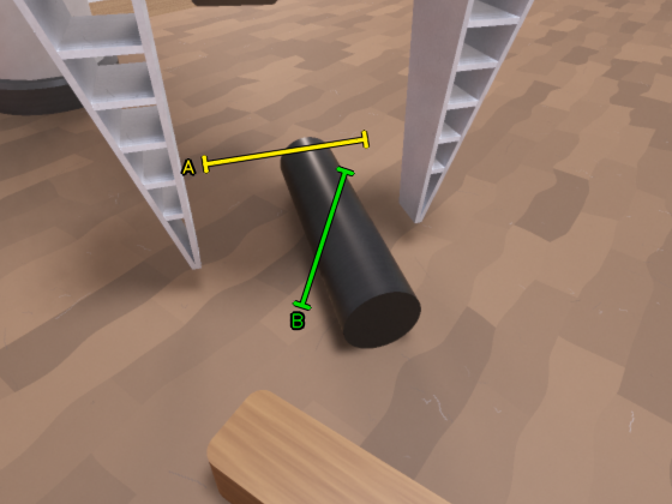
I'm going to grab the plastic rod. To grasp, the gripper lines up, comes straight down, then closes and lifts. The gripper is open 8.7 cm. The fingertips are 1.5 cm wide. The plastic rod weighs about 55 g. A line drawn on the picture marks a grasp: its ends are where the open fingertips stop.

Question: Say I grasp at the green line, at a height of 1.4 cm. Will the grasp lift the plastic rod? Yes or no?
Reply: No
